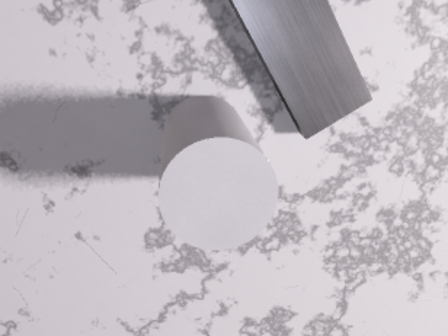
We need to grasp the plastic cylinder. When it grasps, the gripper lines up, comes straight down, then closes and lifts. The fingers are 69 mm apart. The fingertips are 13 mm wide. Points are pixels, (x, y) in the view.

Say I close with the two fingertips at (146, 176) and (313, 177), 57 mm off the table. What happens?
It's held firmly, and lifts cleanly.
